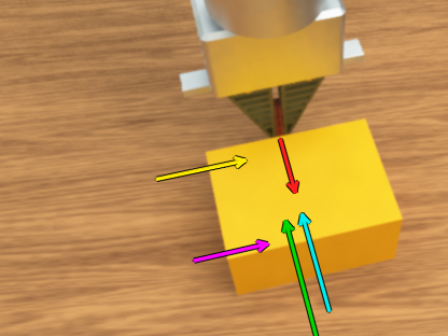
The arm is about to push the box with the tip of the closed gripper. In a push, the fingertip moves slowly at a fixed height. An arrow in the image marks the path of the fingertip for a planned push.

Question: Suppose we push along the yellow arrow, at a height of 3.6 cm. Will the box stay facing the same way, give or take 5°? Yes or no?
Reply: No
